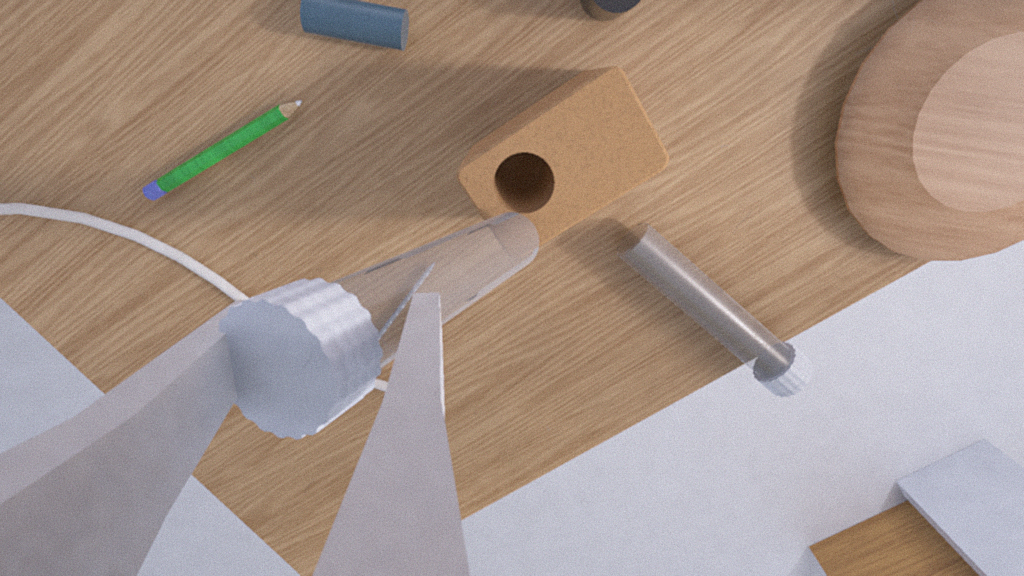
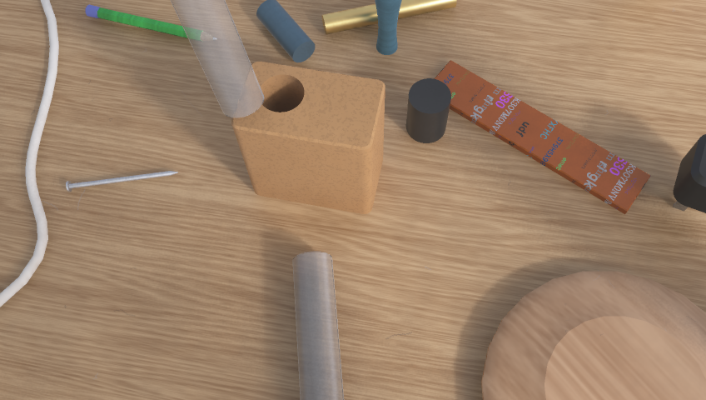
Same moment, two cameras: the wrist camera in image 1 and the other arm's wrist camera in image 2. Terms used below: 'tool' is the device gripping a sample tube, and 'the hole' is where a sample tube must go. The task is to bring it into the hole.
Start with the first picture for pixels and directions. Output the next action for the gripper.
Swing the sample tube's back end 20° right and 4° down in the image, pivoting on its tip. Move the sample tube 4.0 mm right and 19.2 mm up in the image. Then slide it straight in.

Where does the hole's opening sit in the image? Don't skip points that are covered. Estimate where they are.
(524, 183)

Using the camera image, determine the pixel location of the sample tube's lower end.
(512, 240)

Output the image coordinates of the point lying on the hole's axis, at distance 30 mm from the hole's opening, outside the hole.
(525, 200)

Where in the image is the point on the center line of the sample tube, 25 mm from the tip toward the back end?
(485, 255)

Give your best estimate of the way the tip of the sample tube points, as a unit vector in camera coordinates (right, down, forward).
[0.35, -0.27, 0.90]

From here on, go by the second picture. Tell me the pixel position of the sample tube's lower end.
(243, 104)

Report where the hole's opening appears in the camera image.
(281, 93)

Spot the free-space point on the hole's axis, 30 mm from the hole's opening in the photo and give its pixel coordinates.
(273, 53)

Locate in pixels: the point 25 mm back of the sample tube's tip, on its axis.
(224, 61)

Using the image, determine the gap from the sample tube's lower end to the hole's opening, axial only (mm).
6.4 mm

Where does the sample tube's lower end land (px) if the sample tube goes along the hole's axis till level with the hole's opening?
(246, 112)

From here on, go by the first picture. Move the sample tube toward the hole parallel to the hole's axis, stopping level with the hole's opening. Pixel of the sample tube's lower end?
(512, 235)
